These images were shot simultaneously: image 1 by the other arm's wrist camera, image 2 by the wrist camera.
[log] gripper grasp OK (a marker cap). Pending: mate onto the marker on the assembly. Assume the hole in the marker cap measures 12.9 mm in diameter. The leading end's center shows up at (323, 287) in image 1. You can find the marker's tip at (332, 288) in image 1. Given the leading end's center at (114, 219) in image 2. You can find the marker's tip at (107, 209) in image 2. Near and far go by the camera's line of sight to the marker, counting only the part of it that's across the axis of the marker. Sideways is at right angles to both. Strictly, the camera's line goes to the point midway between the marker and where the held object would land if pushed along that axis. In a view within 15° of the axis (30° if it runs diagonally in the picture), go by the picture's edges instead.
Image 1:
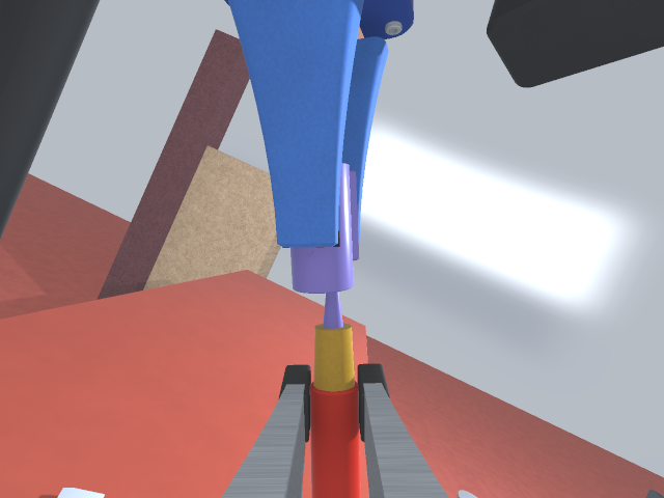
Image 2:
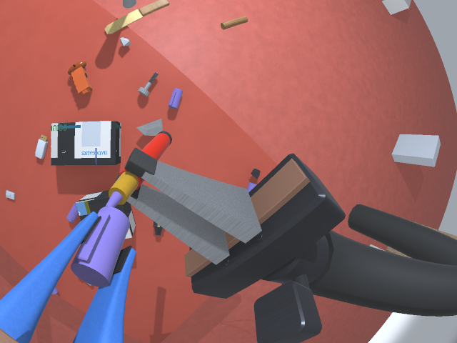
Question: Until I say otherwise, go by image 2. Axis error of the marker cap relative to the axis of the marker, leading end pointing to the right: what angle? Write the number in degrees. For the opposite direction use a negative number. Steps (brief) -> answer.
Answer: Leading end at (114, 219)
30 mm back along its center line: (91, 270)
If it were straight, that would be at (85, 266)
The difference has a component of 7.1 px to the right
At about 2.54 px/mm, that's 7.1 / 2.54 = 2.8 mm
Its tail end leans asin(2.8 / 30) = 5° that way, so its leading end points to the left
=> -5

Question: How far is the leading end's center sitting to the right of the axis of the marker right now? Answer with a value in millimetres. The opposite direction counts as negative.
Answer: +5.3

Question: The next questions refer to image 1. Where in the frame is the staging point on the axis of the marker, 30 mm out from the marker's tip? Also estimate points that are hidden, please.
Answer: (330, 184)

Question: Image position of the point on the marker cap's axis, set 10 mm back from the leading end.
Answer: (321, 250)

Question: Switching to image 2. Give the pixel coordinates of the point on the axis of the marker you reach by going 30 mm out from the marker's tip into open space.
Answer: (77, 254)

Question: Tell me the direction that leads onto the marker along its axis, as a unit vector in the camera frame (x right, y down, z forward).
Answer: [0.00, -0.45, 0.89]

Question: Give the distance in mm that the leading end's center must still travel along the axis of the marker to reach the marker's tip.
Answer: 0.9 mm

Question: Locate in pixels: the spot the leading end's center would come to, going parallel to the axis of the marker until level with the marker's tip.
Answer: (114, 218)

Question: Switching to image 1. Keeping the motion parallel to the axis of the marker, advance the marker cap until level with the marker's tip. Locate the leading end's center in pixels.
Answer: (323, 290)

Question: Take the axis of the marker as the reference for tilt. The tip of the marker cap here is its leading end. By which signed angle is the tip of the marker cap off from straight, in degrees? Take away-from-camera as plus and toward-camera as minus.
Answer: +5°

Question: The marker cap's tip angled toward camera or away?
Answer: away
